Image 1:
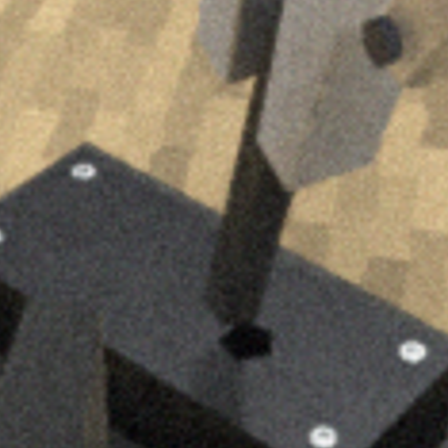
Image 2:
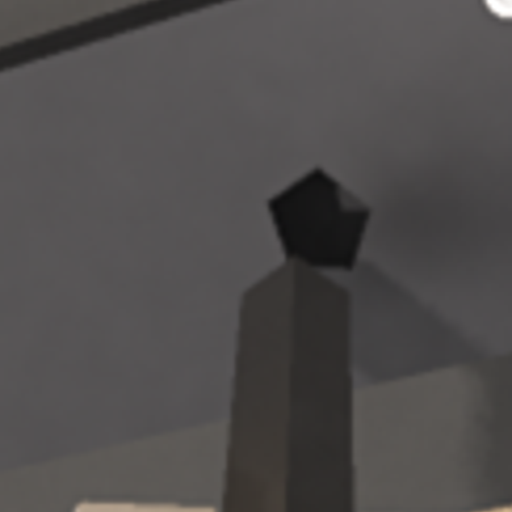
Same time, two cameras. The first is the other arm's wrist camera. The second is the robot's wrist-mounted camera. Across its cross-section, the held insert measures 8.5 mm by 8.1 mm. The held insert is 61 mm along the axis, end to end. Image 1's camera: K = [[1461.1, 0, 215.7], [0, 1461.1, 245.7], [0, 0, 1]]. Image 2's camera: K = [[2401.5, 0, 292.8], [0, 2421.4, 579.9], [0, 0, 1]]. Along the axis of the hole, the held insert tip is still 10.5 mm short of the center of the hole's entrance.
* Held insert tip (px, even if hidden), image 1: [232, 305]
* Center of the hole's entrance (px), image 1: [247, 341]
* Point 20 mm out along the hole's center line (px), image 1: [249, 244]
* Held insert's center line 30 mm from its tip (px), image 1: [264, 186]
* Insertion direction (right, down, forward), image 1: [0.00, 0.76, 0.66]
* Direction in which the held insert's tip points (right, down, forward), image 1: [-0.13, 0.56, 0.82]
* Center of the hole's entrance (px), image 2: [319, 222]
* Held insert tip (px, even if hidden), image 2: [295, 307]
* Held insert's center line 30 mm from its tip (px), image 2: [290, 465]
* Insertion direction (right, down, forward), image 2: [0.30, -0.42, 0.86]
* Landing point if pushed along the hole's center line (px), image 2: [333, 265]
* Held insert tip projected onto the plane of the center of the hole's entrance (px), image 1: [232, 354]
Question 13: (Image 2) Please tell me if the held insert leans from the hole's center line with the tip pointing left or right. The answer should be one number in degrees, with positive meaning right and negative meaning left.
-17
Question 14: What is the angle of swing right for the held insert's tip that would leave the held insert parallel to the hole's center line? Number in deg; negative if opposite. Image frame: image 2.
17
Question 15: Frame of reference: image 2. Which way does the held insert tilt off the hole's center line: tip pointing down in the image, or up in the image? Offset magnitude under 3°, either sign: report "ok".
ok
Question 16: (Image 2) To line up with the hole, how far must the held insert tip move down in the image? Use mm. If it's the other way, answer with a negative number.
-3.6
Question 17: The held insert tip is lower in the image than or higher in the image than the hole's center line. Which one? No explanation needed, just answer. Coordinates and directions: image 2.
Lower
